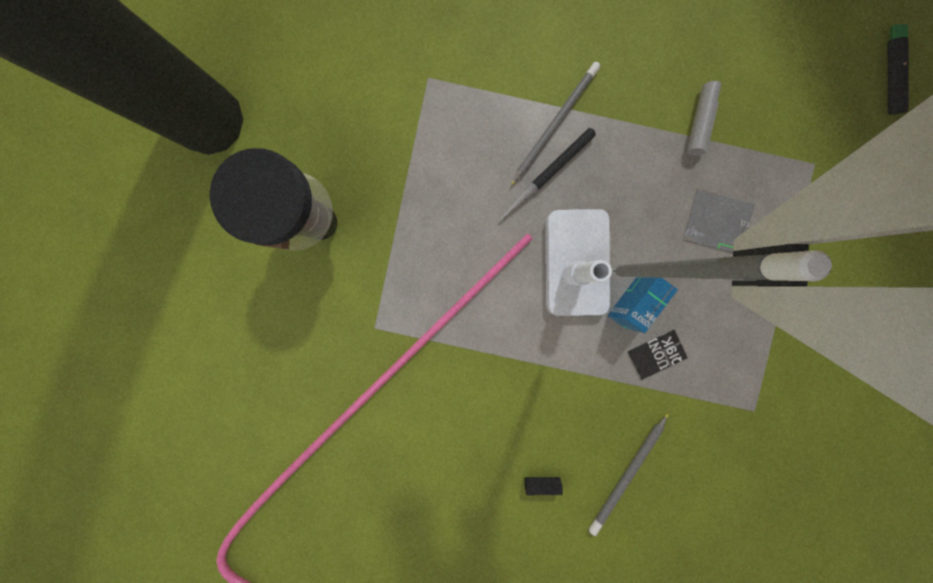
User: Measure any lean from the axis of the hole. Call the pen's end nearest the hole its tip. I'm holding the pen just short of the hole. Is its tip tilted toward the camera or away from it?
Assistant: Away from the camera.

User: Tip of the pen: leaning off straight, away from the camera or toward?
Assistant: Away

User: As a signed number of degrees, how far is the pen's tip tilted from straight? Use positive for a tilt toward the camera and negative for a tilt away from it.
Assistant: -5°

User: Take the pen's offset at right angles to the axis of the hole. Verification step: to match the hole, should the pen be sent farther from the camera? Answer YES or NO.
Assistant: NO

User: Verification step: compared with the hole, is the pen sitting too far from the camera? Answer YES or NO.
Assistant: YES

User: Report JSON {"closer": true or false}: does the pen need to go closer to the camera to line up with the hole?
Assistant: {"closer": true}
